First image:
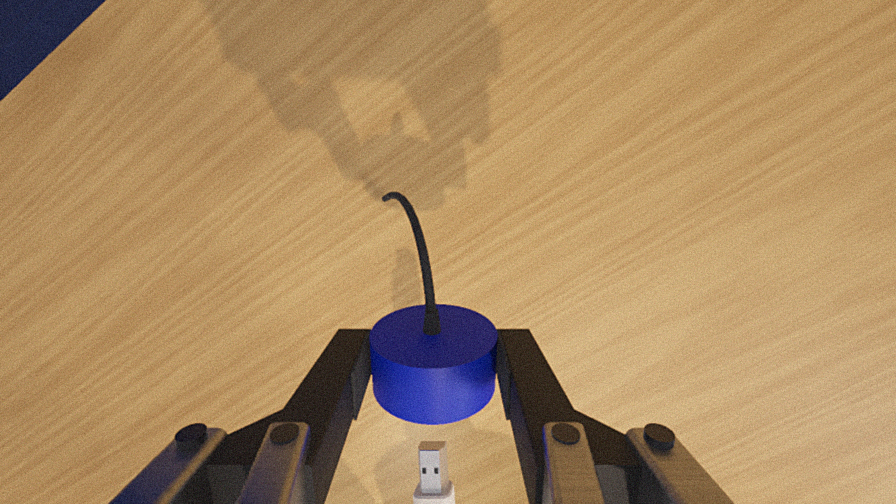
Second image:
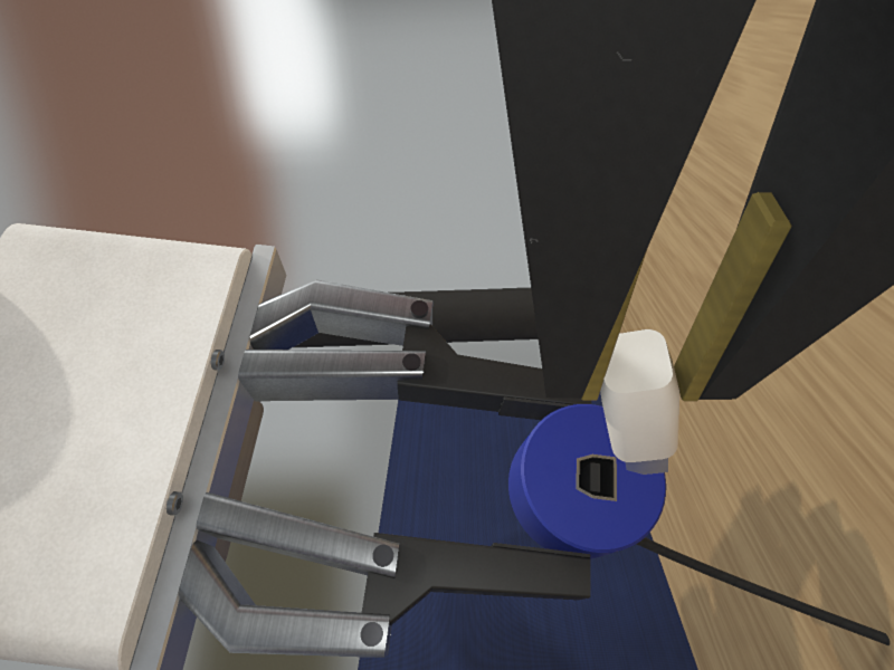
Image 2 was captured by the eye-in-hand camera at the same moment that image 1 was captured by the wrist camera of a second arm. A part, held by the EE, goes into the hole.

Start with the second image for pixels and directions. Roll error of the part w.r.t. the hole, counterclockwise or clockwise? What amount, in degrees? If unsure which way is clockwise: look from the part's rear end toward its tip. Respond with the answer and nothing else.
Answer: counterclockwise, 7.3 deg
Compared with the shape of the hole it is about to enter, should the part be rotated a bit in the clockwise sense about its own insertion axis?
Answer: Yes
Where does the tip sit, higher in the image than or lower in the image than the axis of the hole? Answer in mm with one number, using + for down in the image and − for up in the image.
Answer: 0.8
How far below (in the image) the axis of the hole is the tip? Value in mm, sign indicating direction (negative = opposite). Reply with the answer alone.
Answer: 0.8
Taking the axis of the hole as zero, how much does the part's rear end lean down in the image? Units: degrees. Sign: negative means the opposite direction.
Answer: -5.9
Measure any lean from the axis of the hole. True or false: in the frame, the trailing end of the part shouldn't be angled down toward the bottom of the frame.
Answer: False
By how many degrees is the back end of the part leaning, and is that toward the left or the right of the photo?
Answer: 22.4°, toward the left.
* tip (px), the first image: (431, 445)
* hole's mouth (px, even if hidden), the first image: (432, 382)
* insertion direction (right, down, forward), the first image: [0.00, -0.95, -0.30]
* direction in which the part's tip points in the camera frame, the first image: [-0.06, -0.99, 0.09]
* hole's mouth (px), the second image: (596, 476)
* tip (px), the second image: (644, 454)
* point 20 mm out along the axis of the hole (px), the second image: (628, 454)
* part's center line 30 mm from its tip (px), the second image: (637, 386)
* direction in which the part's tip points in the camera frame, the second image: [0.30, 0.50, 0.81]
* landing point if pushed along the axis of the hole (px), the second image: (604, 480)
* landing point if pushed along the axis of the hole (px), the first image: (430, 378)
